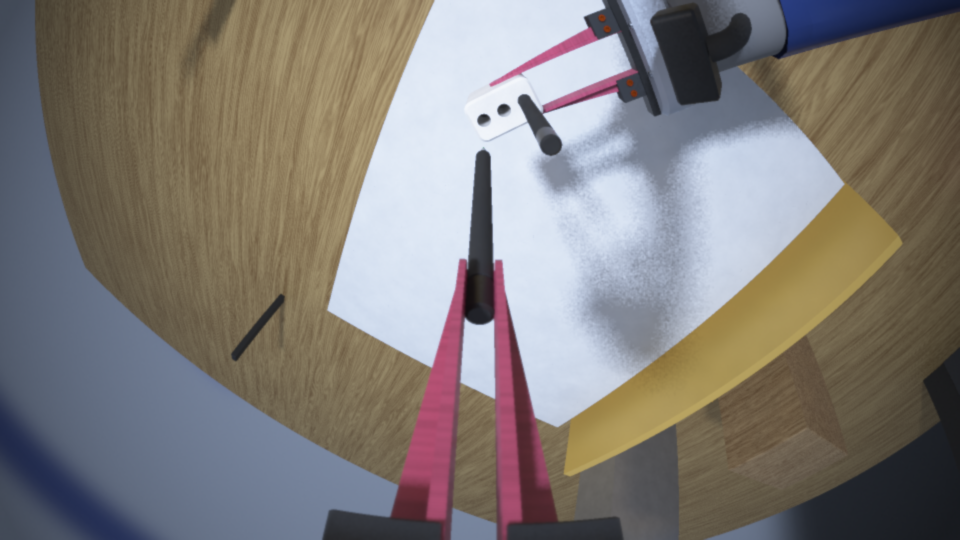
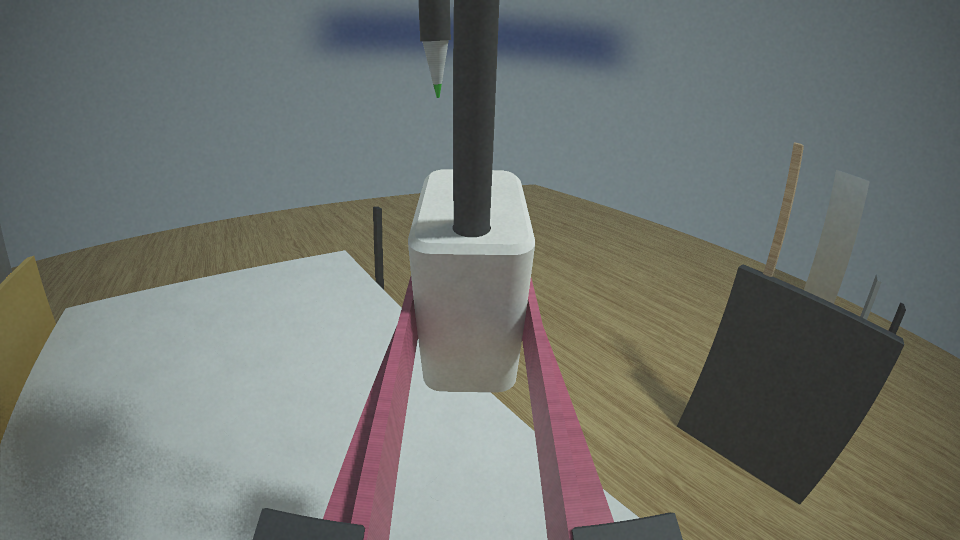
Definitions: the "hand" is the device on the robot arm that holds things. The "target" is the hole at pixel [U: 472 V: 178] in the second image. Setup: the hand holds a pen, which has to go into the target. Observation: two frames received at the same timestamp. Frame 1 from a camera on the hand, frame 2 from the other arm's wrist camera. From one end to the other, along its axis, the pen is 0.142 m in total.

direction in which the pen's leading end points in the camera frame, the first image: [0.01, -0.59, 0.81]
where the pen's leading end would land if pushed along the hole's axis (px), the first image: (483, 138)
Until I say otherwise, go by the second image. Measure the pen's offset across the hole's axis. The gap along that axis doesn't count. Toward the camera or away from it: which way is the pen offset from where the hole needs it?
Away
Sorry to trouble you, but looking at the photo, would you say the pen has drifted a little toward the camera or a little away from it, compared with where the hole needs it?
away
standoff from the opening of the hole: 2.3 cm
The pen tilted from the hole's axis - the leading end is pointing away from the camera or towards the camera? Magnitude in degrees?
towards, 1 deg
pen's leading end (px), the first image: (483, 147)
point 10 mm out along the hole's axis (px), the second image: (473, 146)
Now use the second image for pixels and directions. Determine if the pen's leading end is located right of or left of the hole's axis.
left
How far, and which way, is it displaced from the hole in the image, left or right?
10 mm left
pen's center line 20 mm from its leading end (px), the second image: (435, 29)
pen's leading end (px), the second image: (438, 97)
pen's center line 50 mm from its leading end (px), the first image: (482, 180)
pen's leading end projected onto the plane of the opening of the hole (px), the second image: (439, 170)
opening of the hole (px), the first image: (484, 120)
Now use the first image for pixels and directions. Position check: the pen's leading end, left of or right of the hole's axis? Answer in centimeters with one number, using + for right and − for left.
0.0
